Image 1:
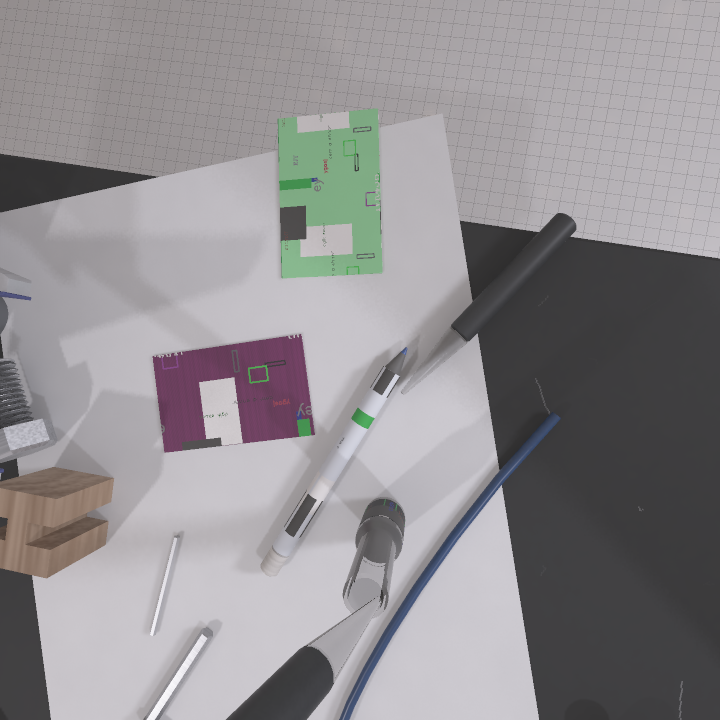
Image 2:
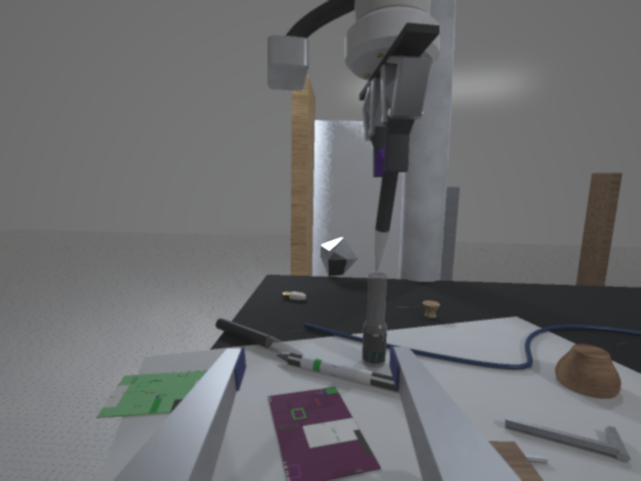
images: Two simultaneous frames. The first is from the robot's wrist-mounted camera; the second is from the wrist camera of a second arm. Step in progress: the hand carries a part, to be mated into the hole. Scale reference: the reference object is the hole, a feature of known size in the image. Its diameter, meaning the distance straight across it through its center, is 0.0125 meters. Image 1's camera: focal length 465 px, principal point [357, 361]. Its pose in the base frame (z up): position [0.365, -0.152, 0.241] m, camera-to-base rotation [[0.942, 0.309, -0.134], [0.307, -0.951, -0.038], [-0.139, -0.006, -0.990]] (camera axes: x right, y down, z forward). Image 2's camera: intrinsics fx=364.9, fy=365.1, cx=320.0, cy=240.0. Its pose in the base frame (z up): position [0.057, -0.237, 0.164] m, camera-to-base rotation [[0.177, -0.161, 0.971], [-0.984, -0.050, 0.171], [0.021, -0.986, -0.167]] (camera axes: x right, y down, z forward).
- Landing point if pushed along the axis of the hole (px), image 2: [376, 272]
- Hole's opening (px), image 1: [365, 596]
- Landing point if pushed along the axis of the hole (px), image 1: [378, 597]
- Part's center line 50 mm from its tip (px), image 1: [293, 691]
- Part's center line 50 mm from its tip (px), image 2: [383, 219]
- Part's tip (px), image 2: [376, 270]
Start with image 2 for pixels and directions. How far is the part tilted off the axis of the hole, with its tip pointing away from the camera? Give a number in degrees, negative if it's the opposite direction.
+18
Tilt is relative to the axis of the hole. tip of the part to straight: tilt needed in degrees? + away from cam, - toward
-18°
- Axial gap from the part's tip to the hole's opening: 0.0021 m
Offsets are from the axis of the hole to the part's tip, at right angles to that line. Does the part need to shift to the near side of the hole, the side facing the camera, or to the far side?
near
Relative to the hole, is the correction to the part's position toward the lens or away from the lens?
Toward the lens
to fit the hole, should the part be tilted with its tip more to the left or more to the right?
right
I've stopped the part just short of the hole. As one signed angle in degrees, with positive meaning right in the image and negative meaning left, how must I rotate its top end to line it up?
-5°
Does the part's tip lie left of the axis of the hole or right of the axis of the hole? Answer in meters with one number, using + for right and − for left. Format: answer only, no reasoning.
-0.0013
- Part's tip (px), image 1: [378, 600]
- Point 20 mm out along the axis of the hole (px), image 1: [357, 629]
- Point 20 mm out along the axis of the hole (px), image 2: [378, 251]
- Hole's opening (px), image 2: [377, 274]
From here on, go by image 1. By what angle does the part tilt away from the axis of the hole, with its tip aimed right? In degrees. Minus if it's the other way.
+18
